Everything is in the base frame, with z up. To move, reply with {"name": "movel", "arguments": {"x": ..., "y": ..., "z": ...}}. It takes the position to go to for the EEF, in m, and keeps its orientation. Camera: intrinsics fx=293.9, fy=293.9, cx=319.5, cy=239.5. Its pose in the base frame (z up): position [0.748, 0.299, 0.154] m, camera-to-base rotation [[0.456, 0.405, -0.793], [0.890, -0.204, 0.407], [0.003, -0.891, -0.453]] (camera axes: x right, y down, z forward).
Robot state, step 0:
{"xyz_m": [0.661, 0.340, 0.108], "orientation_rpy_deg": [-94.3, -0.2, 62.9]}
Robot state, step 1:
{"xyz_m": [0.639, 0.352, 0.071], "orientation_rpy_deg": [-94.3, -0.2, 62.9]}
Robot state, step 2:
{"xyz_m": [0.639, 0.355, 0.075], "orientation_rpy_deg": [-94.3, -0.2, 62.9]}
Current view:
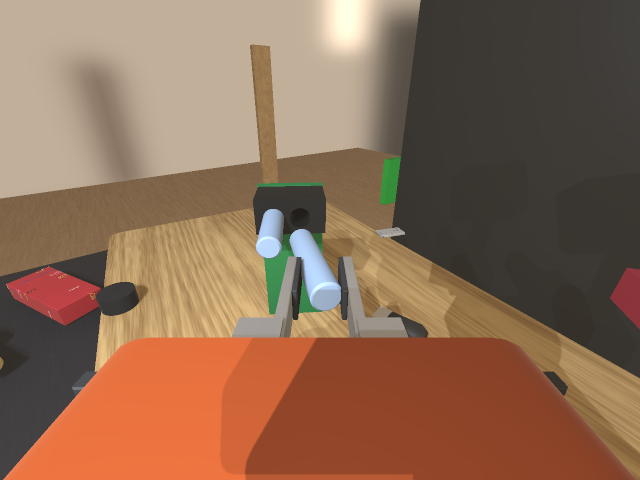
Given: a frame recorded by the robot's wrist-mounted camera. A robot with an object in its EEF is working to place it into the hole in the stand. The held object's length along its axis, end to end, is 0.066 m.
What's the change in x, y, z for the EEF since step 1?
[0.000, 0.003, 0.004]
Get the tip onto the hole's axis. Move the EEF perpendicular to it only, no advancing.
{"name": "movel", "arguments": {"x": 0.639, "y": 0.355, "z": 0.077}}
